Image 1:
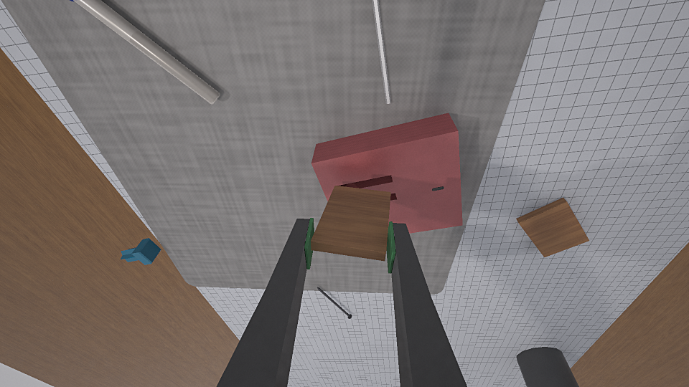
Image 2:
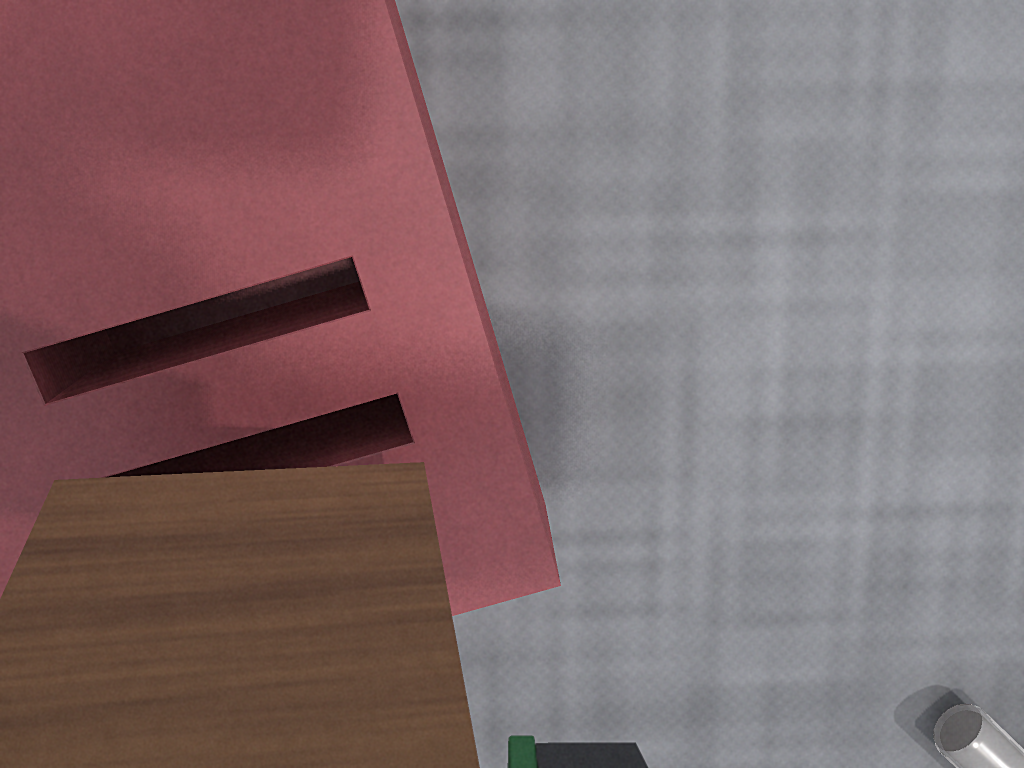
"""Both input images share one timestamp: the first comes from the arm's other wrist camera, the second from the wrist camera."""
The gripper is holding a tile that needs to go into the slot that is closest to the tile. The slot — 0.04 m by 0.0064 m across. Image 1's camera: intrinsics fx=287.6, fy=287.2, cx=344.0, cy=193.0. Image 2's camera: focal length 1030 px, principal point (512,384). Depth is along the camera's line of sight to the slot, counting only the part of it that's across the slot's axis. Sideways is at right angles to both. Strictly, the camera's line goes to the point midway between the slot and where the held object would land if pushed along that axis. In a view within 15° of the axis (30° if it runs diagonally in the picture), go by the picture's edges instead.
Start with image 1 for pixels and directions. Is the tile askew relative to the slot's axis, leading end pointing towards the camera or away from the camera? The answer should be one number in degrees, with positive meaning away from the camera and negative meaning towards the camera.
9.8
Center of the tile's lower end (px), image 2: (246,493)
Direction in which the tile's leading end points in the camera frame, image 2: [-0.17, -0.42, 0.89]
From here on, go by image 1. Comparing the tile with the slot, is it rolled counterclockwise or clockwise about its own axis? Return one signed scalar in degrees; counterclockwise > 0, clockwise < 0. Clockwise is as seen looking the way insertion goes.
-17.2
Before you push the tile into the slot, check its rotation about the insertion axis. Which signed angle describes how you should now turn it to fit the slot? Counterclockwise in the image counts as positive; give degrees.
+17.2°
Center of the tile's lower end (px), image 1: (362,192)
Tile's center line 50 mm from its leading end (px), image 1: (351,236)
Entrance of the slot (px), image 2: (246,463)
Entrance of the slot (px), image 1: (364,184)
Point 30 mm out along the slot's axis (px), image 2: (180,575)
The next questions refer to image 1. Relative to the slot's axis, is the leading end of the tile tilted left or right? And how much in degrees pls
Right, 6.8 degrees
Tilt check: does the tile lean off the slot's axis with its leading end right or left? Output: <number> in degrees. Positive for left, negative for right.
-6.8
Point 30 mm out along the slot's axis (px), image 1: (365,212)
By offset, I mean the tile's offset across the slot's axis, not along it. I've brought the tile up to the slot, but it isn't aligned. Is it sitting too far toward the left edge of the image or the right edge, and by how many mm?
The left edge, 2 mm
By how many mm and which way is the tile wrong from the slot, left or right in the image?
2 mm left
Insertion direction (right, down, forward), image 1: [0.05, -0.64, 0.77]
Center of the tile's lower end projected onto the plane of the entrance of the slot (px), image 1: (362,184)
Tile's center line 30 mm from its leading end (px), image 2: (224,674)
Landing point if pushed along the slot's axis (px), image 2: (263,463)
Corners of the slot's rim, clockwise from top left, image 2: (79,485), (397,393), (413,442), (100,532)
